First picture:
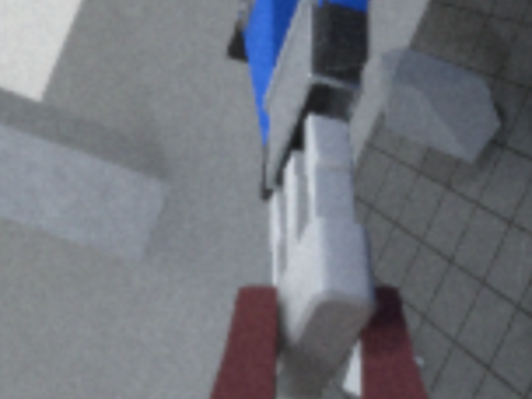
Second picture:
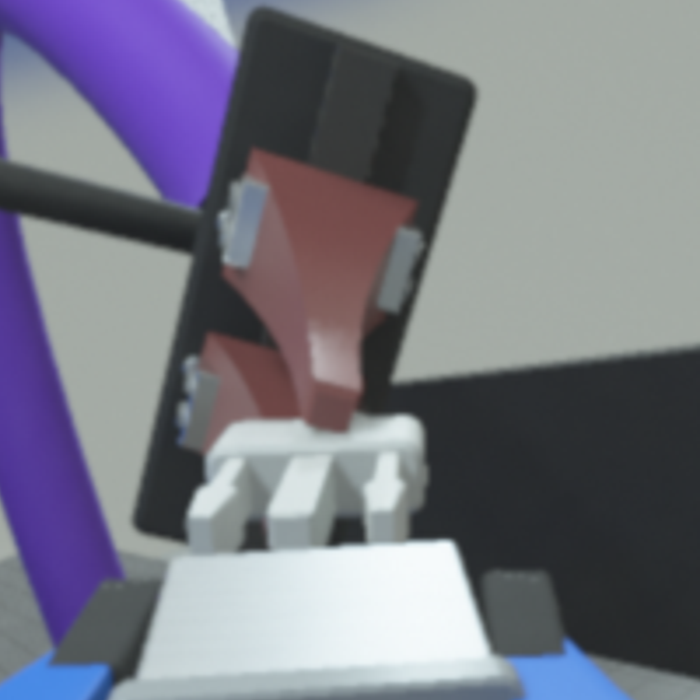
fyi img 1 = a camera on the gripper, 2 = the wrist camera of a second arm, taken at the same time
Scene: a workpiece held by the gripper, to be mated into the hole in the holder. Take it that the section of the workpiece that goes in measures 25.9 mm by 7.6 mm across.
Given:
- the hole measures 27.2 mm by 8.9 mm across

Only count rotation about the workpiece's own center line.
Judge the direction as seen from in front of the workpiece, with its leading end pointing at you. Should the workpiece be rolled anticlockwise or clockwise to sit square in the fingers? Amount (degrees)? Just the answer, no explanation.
Clockwise, 19°
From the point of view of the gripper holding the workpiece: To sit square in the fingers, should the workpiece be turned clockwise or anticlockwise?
Anticlockwise
